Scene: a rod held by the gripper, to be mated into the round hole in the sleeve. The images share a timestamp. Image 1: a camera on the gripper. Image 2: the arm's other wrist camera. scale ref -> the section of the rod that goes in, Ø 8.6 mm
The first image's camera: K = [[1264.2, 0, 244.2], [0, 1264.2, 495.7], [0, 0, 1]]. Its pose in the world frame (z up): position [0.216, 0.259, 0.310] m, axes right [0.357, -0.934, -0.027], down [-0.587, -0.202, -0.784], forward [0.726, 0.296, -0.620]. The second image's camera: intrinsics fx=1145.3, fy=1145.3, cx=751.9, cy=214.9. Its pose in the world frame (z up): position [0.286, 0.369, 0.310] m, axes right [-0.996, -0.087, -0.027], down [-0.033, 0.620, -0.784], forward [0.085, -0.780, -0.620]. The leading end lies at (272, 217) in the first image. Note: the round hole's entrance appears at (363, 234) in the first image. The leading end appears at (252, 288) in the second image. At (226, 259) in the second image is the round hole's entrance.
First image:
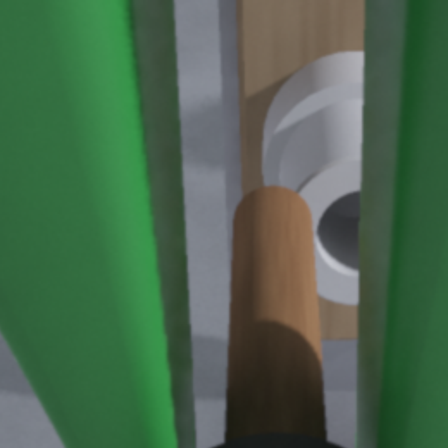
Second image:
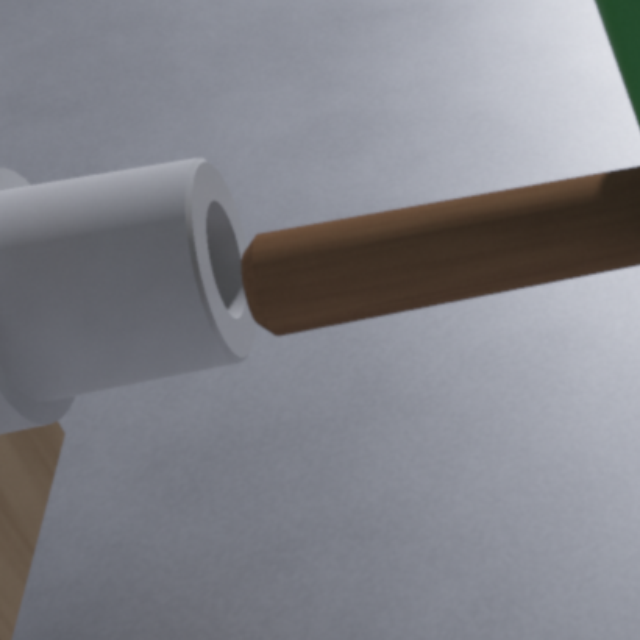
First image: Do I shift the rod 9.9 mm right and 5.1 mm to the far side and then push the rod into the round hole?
Yes. It's already straight, so go ahead.

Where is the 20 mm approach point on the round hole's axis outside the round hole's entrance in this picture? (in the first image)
(376, 325)

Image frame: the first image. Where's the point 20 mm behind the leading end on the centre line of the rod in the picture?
(273, 310)

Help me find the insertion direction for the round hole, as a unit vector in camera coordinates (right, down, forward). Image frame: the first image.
[0.01, -0.62, 0.78]

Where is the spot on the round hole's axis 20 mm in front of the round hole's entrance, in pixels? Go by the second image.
(451, 218)

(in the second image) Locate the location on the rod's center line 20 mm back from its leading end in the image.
(499, 241)

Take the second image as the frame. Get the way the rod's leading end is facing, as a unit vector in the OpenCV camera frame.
[-0.96, 0.18, -0.19]

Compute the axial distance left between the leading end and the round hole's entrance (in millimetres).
4.2

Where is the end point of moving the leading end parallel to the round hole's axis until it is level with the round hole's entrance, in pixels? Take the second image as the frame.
(198, 298)

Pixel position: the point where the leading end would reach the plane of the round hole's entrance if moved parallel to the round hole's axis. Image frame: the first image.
(272, 200)
